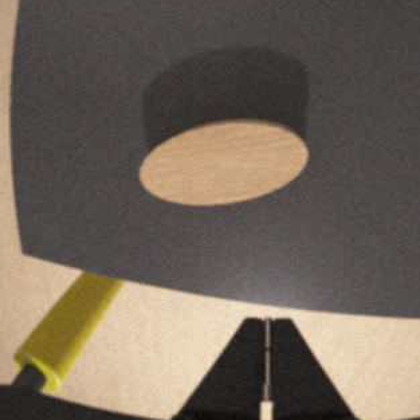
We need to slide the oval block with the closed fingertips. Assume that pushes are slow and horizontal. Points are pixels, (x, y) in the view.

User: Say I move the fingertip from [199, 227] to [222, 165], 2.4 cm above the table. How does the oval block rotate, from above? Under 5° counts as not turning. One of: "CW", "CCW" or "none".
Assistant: none
